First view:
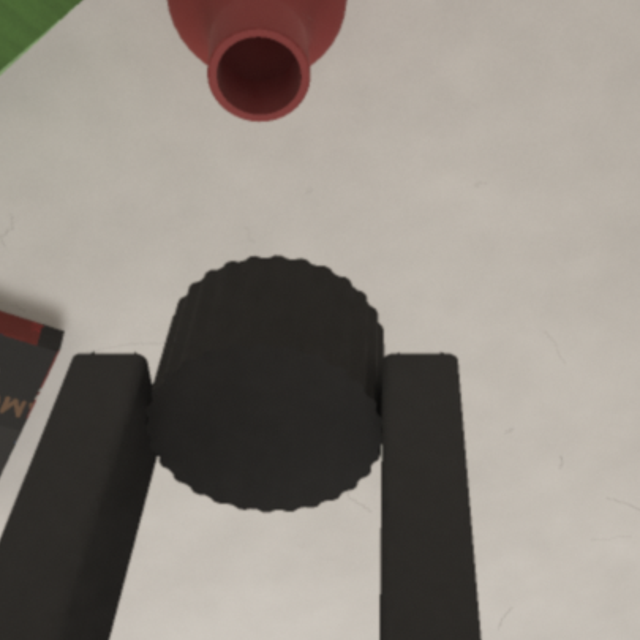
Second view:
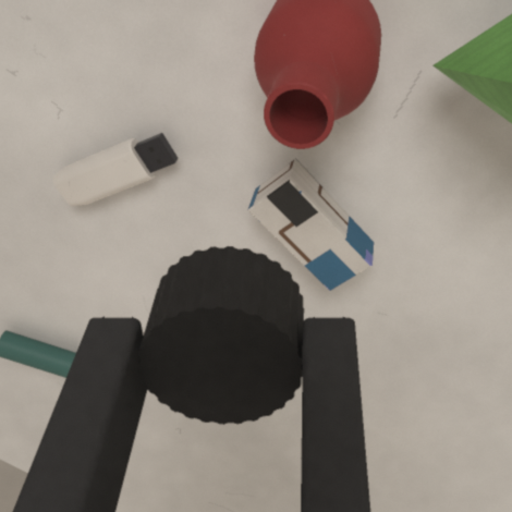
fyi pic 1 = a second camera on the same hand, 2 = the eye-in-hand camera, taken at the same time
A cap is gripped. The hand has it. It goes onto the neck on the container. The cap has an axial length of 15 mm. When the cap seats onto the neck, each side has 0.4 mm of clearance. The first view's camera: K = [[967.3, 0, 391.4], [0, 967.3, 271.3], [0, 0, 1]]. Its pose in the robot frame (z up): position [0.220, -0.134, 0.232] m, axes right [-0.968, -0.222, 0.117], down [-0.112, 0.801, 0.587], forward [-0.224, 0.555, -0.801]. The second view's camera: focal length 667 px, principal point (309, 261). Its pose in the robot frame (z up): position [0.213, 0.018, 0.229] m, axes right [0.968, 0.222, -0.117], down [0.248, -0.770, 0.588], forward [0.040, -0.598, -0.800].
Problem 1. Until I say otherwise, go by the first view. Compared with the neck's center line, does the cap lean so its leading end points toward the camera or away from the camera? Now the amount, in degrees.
0°
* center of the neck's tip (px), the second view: (298, 117)
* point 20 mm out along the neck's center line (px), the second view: (287, 152)
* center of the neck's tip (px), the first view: (259, 76)
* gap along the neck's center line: 76.7 mm
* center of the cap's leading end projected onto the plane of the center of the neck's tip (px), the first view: (268, 71)
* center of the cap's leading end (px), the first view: (278, 341)
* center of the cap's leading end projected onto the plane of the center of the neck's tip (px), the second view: (291, 120)
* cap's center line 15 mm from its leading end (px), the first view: (265, 432)
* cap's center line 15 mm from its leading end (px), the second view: (221, 369)
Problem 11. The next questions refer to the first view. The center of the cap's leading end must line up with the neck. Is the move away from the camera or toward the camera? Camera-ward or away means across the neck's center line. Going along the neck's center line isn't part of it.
away
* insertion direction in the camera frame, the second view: [0.12, -0.59, 0.80]
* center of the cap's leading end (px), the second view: (230, 306)
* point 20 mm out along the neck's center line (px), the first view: (260, 127)
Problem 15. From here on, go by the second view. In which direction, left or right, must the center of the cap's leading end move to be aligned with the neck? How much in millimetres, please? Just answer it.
right, 1.4 mm
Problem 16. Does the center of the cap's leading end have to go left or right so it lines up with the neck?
right
